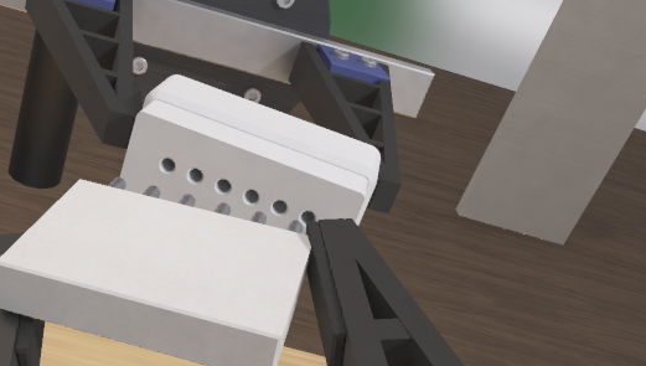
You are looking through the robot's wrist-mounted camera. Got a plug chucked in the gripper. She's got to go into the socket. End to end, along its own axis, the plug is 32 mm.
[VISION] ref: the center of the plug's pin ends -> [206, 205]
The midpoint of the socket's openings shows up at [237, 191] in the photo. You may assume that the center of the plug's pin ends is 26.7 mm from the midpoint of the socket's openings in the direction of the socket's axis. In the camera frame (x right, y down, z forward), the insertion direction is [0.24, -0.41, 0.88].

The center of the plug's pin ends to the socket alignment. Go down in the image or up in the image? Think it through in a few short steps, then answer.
Leading end at [206, 205], socket at [237, 191]
Gap along the axis ≈ 26.7 mm
Pushed straight in, it lands at [242, 150]
Its miss has a component of 42.1 px up in the image
Scale that way ≈ 5.73 px/mm
Offset = 42.1 / 5.73 = 7.3 mm
=> down
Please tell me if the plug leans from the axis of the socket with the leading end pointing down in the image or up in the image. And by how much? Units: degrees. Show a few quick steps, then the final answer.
Leading end at [206, 205]
30 mm back along its center line: [137, 313]
If it were straight, that would be at [142, 300]
The difference has a component of 13.6 px down in the image
At about 8.3 px/mm, that's 13.6 / 8.3 = 1.6 mm
Its tail end leans asin(1.6 / 30) = 3° that way, so its leading end points up in the image
=> 3° up
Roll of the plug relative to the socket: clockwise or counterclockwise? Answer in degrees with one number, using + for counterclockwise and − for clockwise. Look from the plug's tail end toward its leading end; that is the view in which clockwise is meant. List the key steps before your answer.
Across its leading end, its midline runs from [114, 182] to [300, 228]
Matched to the socket, that would run from [116, 170] to [297, 239]
So it's rolled about 8° counterclockwise
=> 8
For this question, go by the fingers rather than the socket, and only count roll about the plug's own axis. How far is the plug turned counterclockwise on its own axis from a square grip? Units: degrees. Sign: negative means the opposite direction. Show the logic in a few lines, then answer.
Across its leading end, its midline runs from [114, 182] to [300, 228]
Square in the fingers, that would run from [114, 198] to [302, 212]
So it's rolled about 10° clockwise
=> -10
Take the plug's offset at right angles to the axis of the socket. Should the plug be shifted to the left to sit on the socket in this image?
Yes
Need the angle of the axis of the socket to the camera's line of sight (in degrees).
22
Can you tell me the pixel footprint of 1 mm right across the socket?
5.8
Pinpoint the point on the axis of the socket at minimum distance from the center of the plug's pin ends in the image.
[200, 253]
